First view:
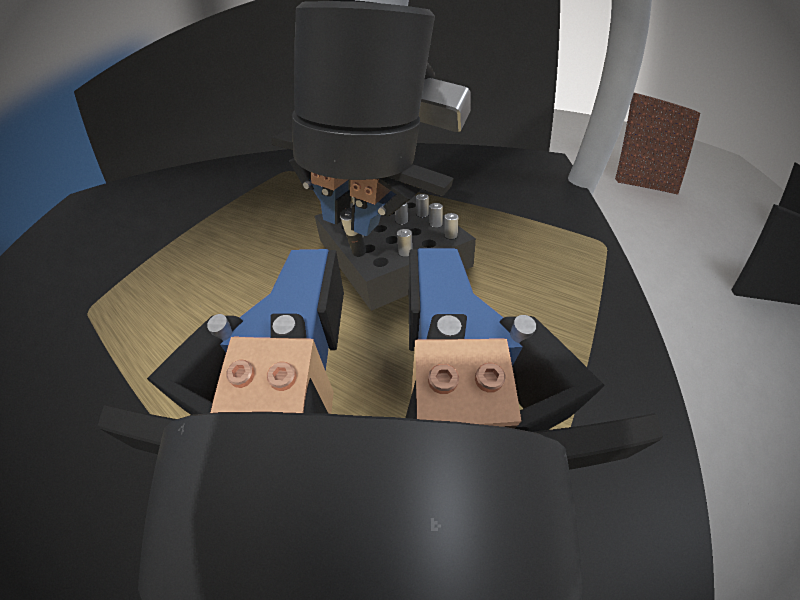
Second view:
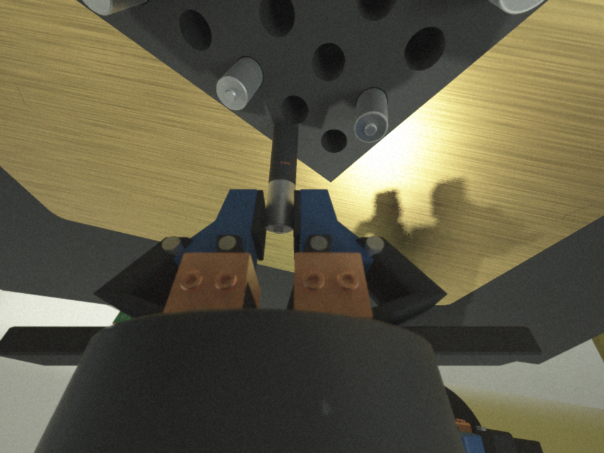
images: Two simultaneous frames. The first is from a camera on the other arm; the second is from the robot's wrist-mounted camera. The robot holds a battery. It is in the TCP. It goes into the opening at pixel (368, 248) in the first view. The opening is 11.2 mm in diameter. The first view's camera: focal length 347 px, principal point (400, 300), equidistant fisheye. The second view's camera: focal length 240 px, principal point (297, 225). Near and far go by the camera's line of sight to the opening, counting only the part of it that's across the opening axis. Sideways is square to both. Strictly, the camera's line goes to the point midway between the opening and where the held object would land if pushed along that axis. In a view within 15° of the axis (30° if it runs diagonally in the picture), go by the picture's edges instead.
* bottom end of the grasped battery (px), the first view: (359, 251)
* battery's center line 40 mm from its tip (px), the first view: (348, 217)
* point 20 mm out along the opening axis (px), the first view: (365, 226)
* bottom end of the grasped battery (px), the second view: (286, 129)
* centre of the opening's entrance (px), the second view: (294, 110)
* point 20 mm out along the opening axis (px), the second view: (282, 137)
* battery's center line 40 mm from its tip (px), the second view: (279, 218)
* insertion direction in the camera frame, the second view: [0.20, -0.77, 0.61]
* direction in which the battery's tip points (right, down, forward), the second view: [0.04, -0.94, 0.33]
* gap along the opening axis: 1.9 mm
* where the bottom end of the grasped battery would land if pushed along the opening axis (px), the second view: (287, 127)
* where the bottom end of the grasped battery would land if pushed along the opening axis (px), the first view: (359, 253)
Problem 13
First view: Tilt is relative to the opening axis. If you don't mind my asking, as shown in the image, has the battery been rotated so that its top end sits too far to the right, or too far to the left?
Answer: Its top end sits 4.1° too far to the left.
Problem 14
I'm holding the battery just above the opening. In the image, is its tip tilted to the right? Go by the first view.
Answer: Yes
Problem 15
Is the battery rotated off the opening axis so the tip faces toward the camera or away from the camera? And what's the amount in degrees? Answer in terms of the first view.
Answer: away, 20.8°
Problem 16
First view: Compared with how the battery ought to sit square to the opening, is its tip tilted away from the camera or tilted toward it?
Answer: Away from the camera
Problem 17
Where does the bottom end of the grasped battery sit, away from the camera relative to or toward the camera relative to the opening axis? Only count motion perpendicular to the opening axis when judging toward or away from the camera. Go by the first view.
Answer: toward
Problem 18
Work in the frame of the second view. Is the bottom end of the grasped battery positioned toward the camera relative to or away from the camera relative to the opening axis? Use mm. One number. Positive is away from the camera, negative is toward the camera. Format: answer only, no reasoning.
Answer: 8.3
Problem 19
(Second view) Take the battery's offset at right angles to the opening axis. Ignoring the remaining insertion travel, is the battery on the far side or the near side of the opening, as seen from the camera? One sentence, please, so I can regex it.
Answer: It is on the far side.
